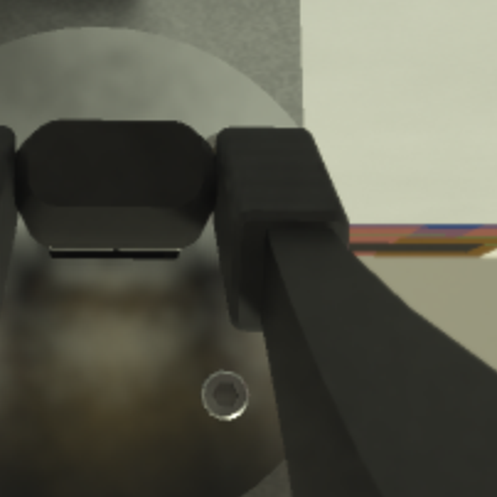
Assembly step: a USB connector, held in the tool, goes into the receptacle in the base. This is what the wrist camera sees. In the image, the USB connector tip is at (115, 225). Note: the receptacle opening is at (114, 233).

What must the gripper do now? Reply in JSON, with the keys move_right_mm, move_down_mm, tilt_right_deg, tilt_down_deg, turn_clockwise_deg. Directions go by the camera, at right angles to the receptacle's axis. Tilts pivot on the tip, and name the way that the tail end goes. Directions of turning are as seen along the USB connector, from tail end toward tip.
{"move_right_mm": -0.1, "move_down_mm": 0.0, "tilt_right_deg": 0, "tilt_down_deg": 0, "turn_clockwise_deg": 0}

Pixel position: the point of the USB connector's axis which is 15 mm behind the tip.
(115, 198)

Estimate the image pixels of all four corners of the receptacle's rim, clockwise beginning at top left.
(50, 208), (178, 209), (179, 259), (49, 258)

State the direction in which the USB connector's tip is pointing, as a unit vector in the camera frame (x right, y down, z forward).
[0.02, 0.23, 0.97]

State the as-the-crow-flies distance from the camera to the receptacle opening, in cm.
11.6 cm

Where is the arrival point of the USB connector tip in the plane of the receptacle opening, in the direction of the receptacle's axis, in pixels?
(115, 233)

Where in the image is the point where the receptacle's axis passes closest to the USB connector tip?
(114, 225)

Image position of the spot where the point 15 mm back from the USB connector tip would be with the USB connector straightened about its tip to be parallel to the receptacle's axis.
(115, 197)
